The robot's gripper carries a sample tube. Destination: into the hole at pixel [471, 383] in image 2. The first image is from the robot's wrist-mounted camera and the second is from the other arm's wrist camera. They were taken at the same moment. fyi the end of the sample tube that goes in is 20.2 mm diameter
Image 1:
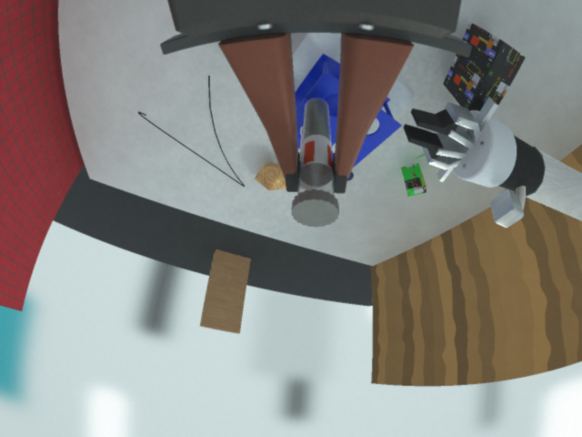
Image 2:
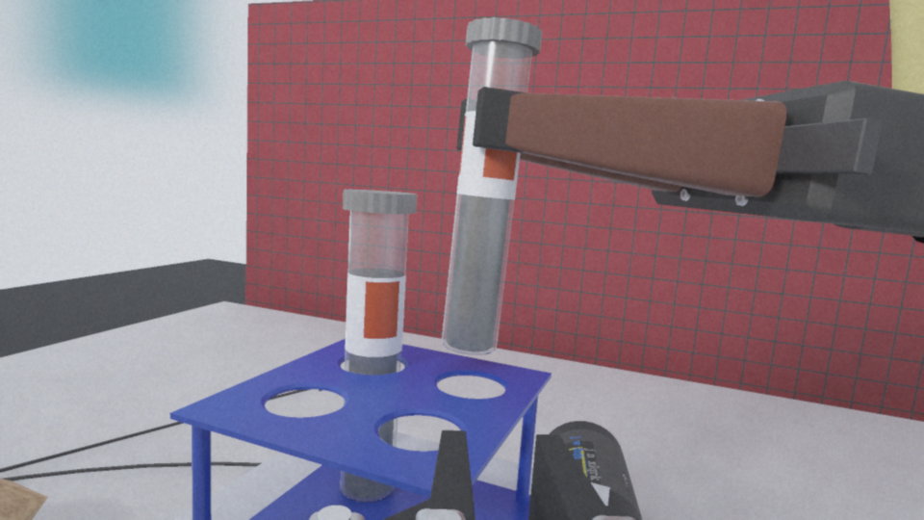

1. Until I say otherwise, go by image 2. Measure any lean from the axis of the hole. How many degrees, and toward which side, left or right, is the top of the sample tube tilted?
2 degrees, right

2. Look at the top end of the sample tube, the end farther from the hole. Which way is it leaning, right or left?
Right

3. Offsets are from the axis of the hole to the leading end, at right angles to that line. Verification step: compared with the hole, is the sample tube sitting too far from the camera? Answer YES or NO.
YES

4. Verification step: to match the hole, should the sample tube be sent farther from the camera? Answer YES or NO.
NO

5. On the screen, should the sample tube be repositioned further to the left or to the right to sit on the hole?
It should be repositioned further to the right.

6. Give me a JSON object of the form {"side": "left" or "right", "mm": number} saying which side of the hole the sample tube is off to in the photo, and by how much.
{"side": "left", "mm": 2}

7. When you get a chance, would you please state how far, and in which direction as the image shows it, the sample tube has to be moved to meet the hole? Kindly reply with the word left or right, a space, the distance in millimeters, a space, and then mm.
right 2 mm
